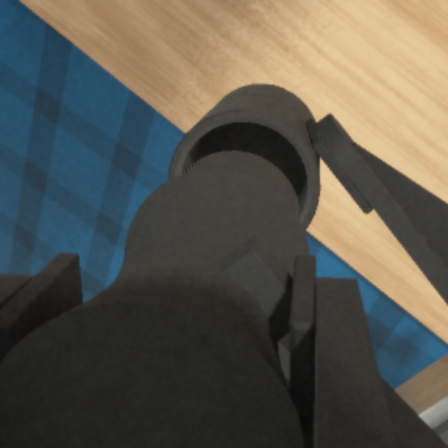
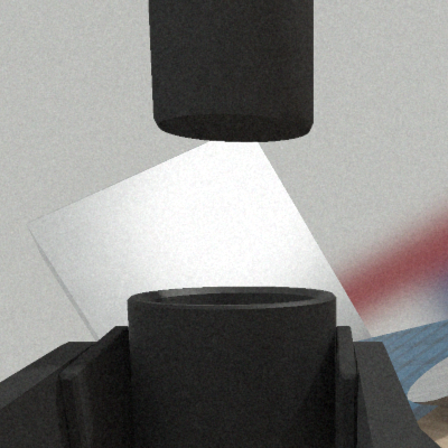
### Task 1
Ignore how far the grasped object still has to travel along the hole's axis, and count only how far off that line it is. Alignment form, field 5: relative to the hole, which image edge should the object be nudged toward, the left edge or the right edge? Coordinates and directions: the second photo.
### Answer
Left edge
